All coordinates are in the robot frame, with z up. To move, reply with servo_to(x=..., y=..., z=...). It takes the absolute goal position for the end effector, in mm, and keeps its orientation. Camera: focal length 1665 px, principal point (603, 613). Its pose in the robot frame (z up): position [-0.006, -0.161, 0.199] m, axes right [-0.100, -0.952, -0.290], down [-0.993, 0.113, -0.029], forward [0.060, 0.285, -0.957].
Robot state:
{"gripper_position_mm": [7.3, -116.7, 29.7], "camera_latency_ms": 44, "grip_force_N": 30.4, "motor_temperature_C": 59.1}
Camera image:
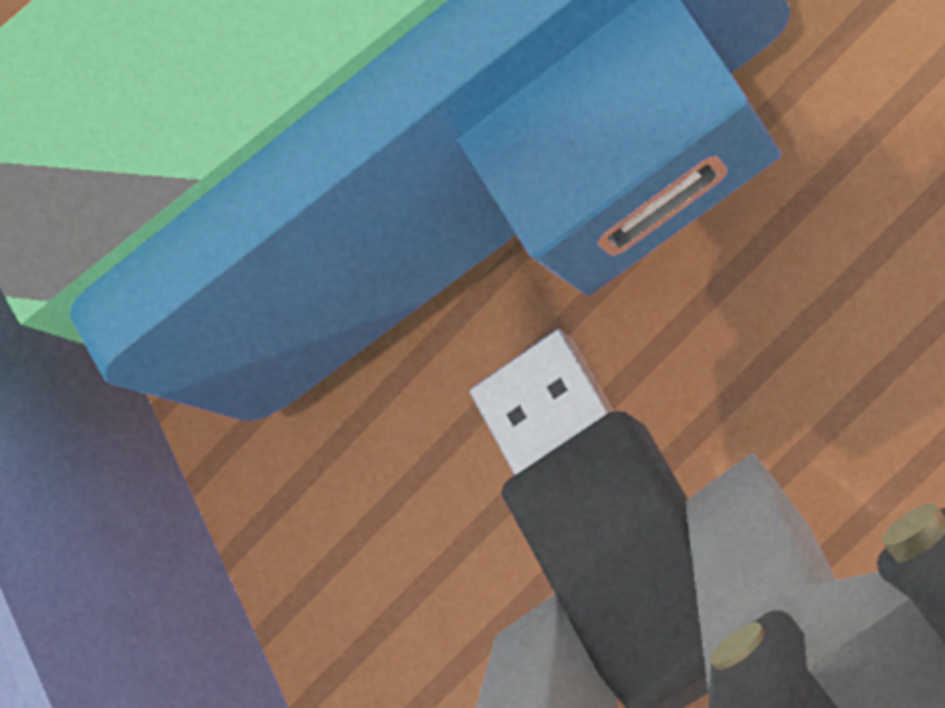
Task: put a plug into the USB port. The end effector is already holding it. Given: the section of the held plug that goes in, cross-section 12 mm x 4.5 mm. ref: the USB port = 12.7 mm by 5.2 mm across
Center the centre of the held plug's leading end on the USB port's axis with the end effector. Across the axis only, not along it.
servo_to(x=17.2, y=-136.6, z=34.2)
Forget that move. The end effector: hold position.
servo_to(x=7.3, y=-116.7, z=29.7)
